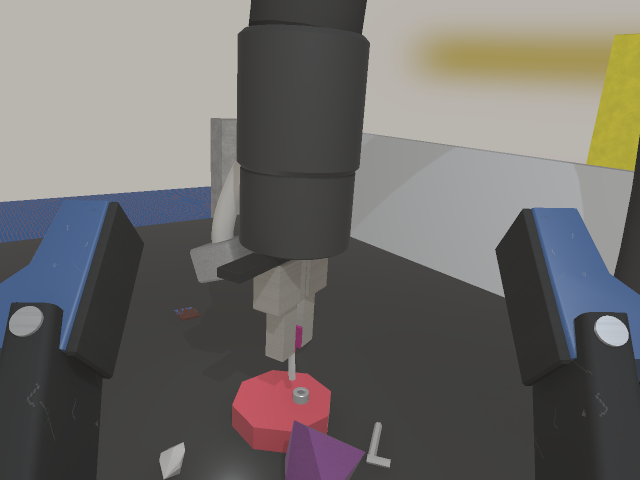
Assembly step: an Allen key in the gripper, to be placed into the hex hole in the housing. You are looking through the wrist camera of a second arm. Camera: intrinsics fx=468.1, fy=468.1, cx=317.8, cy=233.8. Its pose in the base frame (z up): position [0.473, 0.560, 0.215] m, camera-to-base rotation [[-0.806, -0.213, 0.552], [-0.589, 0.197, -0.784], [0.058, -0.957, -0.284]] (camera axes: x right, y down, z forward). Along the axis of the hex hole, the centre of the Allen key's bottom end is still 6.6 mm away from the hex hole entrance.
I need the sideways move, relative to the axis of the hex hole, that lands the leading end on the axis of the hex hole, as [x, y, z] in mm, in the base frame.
[-7.6, -0.7, 0.0]
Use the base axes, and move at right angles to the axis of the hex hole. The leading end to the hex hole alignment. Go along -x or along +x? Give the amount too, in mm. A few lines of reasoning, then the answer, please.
Move right ≈ 6.5 mm, along [-0.80, -0.60, 0.00]
Move farther from the camera ≈ -4.0 mm, along [0.60, -0.80, 0.00]
x: 6.5 × -0.8 + -4.0 × 0.6 = -7.6 mm
So: -x, 7.6 mm
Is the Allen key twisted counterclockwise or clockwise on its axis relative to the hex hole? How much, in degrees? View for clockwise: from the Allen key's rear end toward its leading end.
Hard to tell from this view: probably between 45° clockwise and 6° counterclockwise. A closer look or another angle would help.
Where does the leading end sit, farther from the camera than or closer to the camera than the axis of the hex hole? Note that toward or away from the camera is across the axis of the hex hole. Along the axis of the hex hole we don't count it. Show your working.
Leading end at (292, 379), hex hole at (301, 391)
Gap along the axis ≈ 6.6 mm
Pushed straight in, it lands at (291, 387)
Its miss has a component of 3.6 px farther from the camera
Scale that way ≈ 0.89 px/mm
Offset = 3.6 / 0.89 = 4.0 mm
So: Farther
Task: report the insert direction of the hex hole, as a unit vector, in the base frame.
[0.00, 0.00, -1.00]
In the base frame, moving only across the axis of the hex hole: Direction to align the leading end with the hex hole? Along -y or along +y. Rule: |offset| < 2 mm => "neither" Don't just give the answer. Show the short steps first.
Move right ≈ 6.5 mm, along [-0.80, -0.60, 0.00]
Move farther from the camera ≈ -4.0 mm, along [0.60, -0.80, 0.00]
y: 6.5 × -0.6 + -4.0 × -0.8 = -0.7 mm
So: neither
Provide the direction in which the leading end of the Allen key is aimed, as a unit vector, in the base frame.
[-0.11, 0.04, -0.99]
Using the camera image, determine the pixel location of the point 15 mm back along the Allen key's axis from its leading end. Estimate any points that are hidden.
(291, 358)
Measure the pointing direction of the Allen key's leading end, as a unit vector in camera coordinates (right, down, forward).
[0.01, 0.98, 0.19]
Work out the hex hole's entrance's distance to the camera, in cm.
33.5 cm
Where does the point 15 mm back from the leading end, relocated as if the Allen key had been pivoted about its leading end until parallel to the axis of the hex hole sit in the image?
(293, 359)
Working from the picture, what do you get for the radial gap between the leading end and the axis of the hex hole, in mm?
7.7 mm
